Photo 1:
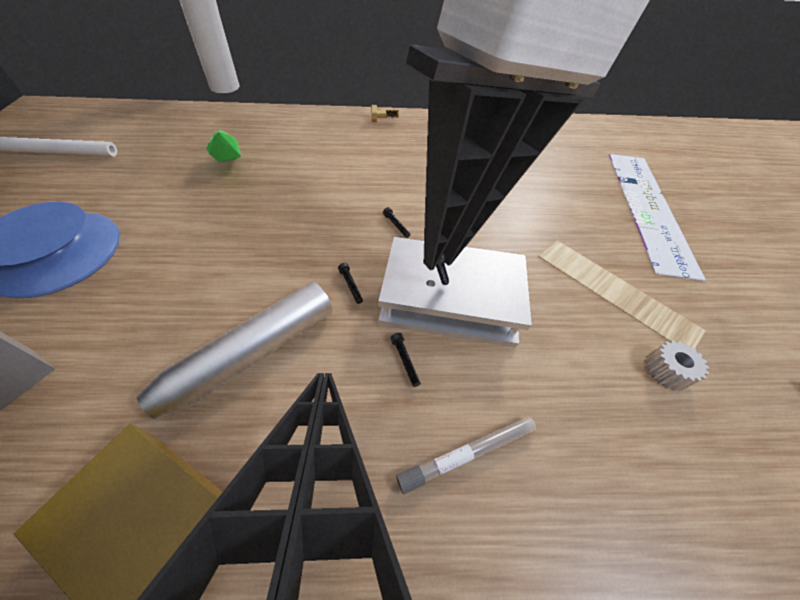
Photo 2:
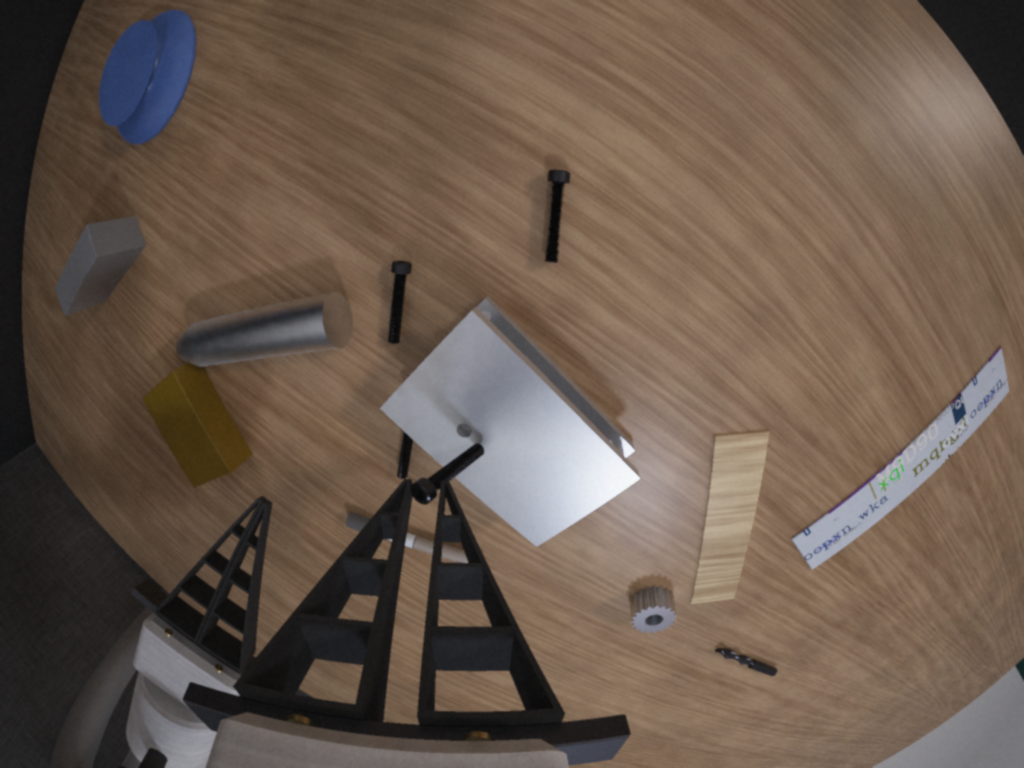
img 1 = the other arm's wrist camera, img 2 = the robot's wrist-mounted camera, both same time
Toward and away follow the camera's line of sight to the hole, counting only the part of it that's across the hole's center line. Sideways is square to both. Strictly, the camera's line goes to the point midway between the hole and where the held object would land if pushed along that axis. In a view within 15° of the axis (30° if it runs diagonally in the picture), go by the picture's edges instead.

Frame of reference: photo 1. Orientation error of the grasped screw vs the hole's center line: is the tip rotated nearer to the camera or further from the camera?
Further
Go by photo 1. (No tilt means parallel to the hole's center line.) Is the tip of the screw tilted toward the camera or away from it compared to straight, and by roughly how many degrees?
Away from the camera, 17°
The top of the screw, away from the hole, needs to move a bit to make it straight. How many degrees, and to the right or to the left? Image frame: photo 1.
14° to the right
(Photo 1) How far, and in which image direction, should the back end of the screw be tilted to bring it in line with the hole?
14° to the right
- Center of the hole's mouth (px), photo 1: (430, 283)
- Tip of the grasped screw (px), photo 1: (445, 281)
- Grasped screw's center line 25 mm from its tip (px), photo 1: (440, 264)
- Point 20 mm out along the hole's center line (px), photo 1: (434, 263)
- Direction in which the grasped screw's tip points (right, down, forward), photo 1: [0.27, 0.39, 0.88]
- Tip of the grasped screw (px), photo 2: (479, 449)
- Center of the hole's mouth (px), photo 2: (464, 430)
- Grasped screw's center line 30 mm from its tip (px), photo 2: (433, 483)
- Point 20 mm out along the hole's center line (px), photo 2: (451, 454)
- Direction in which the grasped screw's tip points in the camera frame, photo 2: [0.51, -0.32, 0.80]
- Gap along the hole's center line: 3.5 mm
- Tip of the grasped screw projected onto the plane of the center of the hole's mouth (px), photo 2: (480, 445)
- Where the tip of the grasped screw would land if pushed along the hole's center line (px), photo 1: (444, 285)
